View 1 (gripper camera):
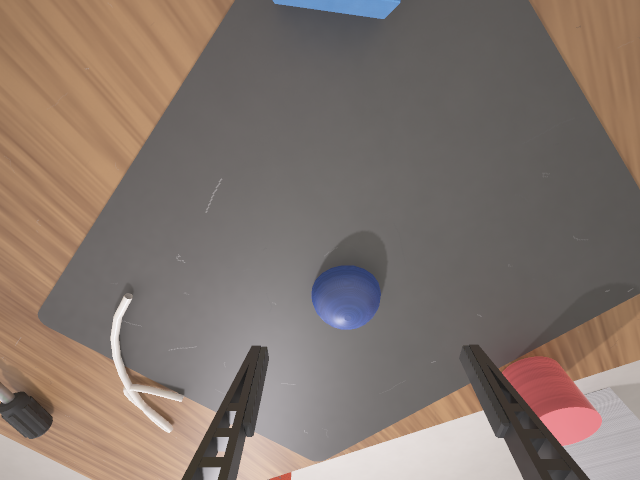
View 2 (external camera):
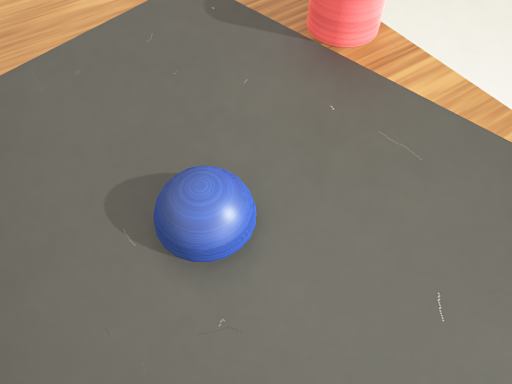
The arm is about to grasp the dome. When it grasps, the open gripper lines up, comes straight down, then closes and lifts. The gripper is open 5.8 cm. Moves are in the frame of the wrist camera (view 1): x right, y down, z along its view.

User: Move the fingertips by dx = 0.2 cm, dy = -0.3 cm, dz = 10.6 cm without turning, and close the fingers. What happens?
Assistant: It slips out as the fingers close.

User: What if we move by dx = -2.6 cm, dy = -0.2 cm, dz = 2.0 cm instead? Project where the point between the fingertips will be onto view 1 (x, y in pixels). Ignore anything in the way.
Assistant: (286, 324)

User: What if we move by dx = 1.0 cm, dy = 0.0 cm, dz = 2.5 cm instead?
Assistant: (379, 327)
